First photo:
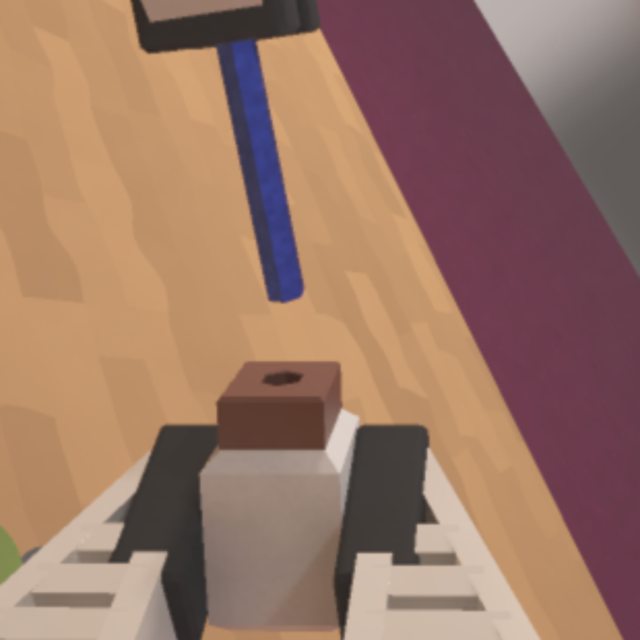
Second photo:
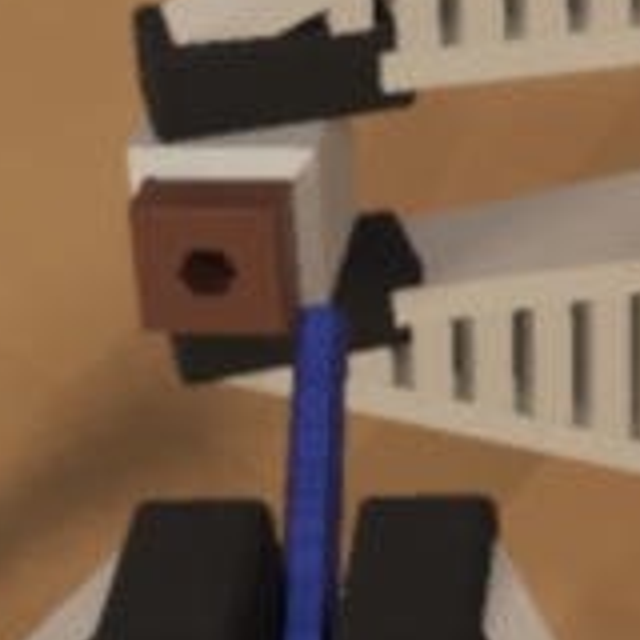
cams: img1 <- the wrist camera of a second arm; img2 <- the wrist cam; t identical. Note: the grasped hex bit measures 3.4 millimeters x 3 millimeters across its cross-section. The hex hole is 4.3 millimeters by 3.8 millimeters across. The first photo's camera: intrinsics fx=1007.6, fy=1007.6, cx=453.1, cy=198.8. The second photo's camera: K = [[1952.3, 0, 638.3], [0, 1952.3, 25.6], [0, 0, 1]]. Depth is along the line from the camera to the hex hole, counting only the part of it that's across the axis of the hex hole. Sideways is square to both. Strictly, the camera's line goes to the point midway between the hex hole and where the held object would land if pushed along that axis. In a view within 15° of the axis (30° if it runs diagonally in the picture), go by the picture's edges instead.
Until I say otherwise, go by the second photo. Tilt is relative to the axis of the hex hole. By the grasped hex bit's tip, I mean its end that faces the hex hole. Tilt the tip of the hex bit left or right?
Right
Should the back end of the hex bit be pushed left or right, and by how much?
Left, 9°
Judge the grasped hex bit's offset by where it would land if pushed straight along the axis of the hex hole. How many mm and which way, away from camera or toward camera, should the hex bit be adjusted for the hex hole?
6.6 mm away from the camera.
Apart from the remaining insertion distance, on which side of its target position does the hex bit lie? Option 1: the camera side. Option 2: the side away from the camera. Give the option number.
1
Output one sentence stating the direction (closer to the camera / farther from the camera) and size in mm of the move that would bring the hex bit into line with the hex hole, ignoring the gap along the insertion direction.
Move it 6.6 mm farther from the camera.
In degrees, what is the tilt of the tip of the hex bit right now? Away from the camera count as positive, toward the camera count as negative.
-4°
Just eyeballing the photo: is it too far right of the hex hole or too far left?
It's too far right.
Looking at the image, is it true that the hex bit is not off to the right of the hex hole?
No
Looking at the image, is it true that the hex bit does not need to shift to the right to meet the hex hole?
Yes
